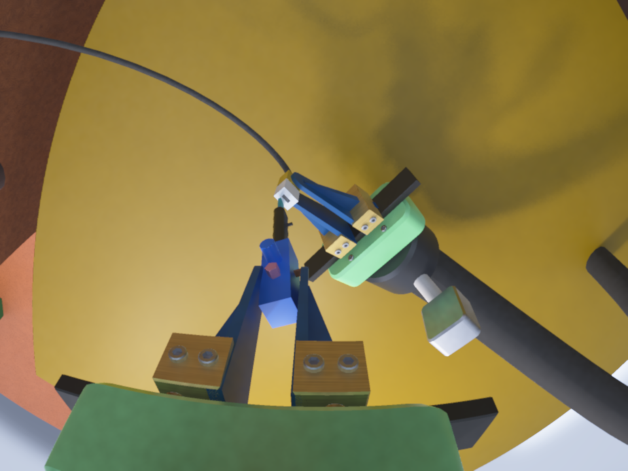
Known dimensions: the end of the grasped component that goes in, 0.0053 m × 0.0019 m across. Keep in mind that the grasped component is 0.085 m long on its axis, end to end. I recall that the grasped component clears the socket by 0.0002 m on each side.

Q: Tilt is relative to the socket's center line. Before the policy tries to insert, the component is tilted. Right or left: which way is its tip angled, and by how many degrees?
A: Left, 6.6 degrees
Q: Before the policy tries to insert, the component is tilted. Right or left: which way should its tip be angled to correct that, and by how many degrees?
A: Right, 6.6 degrees
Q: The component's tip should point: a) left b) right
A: b
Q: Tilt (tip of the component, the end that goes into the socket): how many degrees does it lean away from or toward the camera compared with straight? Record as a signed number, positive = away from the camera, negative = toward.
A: -5.4°
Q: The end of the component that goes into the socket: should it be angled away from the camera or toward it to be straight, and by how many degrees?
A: Away from the camera, 5.4°
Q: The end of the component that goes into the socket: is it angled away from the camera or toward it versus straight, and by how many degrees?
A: Toward the camera, 5.4°
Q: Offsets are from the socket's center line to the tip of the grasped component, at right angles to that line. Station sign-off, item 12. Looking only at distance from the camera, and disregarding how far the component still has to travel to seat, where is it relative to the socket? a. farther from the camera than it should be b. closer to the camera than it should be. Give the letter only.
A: a
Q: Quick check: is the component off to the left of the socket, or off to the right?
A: It's off to the left.
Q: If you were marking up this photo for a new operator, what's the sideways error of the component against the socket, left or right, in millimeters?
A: Left, 2.4 mm
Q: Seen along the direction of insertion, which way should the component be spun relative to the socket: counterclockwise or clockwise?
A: It should be spun counterclockwise.
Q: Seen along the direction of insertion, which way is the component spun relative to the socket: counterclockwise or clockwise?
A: It's spun clockwise.
